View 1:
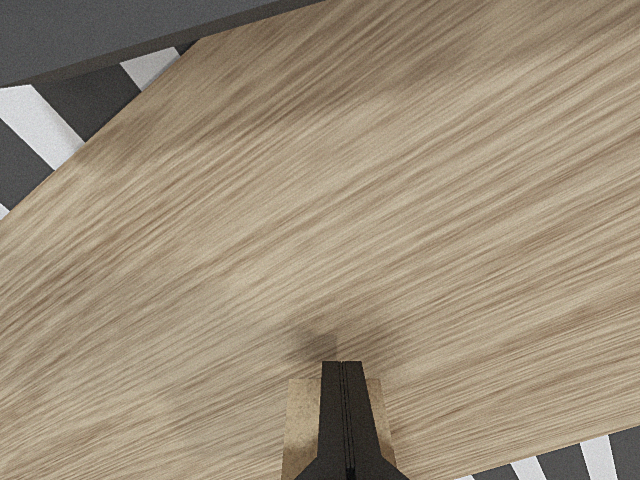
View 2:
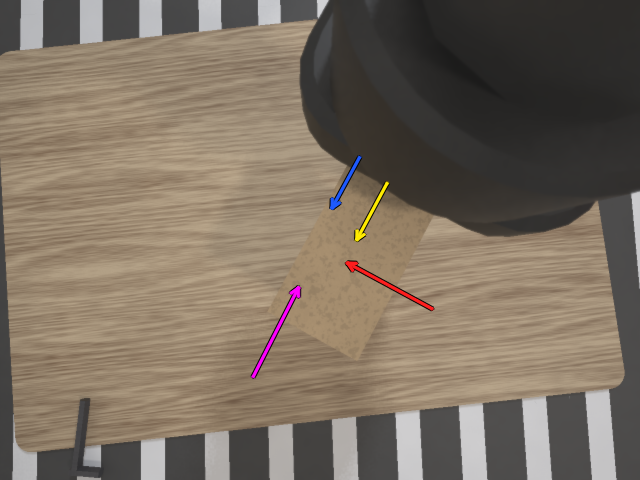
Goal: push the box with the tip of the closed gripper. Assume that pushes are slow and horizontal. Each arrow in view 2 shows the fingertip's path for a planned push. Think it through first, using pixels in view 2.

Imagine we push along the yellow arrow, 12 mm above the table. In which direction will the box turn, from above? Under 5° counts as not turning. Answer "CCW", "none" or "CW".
Center of mass: (345, 261)
Path: (387, 183) to (356, 239)
Looking along the push, its line passes 1 mm left of the center of mass.
That leaves almost no lever to turn it.
Answer: none
